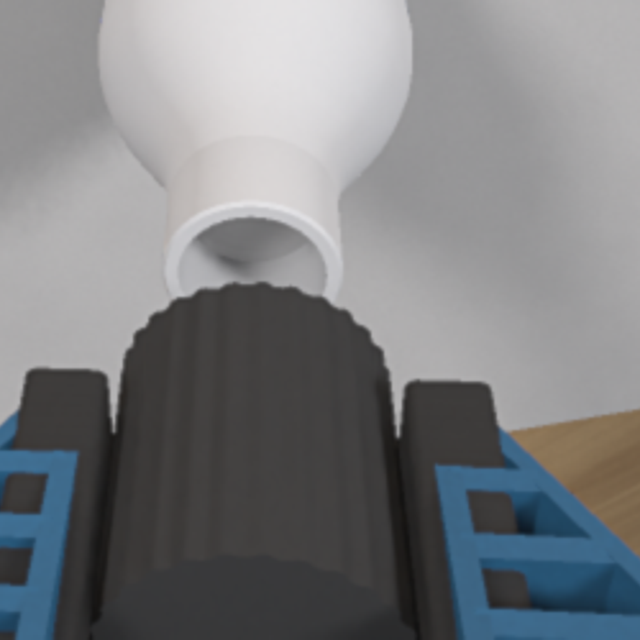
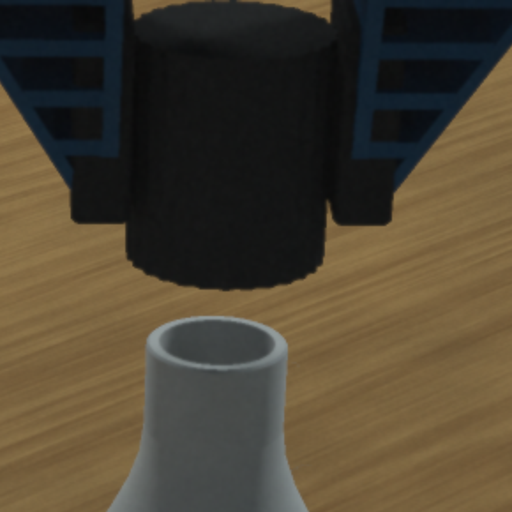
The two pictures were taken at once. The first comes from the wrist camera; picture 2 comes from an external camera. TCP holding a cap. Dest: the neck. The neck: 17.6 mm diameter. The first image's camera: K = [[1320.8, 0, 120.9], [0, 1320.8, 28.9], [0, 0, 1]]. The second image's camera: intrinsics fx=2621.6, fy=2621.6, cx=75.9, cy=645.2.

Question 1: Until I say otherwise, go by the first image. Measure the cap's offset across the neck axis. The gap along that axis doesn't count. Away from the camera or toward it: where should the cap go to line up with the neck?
Toward it

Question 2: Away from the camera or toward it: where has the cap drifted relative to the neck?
Away from it
